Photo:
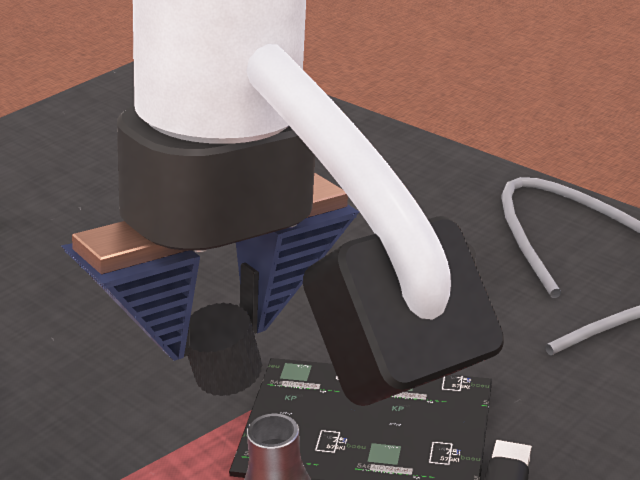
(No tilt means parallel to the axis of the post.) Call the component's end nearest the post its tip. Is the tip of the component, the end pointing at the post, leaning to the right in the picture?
Yes
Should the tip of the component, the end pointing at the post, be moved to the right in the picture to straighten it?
No
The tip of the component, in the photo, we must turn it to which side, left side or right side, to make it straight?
left
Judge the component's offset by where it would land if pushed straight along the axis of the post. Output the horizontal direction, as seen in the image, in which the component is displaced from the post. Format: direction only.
left
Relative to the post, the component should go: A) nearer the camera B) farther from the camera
A
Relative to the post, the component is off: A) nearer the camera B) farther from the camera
B
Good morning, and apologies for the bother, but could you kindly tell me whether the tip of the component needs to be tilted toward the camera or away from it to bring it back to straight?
Toward
